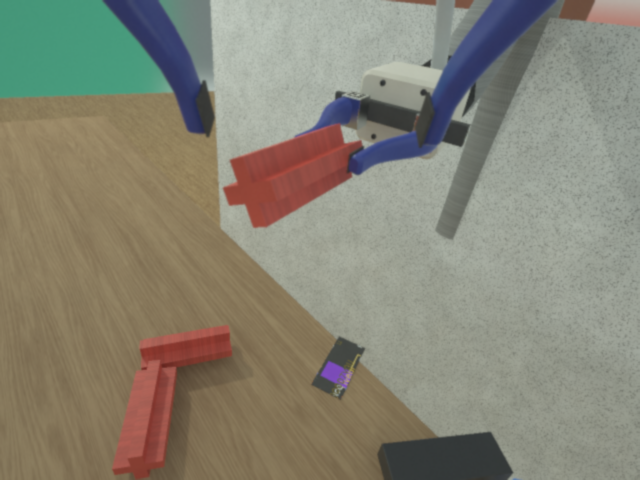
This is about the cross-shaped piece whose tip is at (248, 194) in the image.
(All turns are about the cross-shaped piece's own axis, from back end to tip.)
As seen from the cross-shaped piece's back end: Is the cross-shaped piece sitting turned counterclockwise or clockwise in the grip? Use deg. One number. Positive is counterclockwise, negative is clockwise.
-26
